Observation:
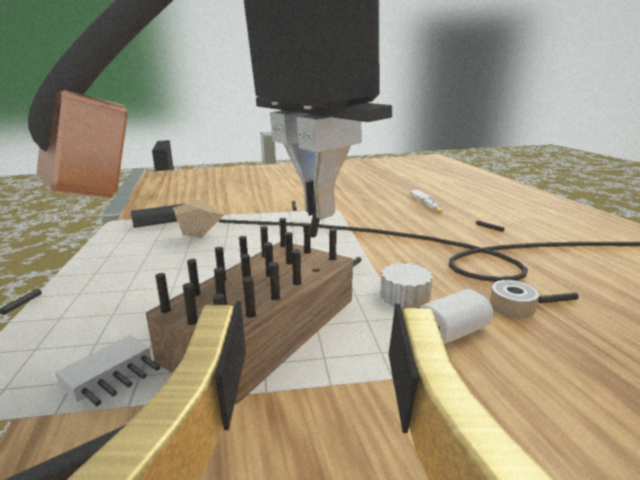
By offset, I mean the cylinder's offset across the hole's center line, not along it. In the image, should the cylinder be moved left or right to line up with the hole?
Right
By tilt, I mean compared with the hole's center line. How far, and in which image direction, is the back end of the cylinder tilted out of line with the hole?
10° to the right
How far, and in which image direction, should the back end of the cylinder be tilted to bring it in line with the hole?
10° to the left
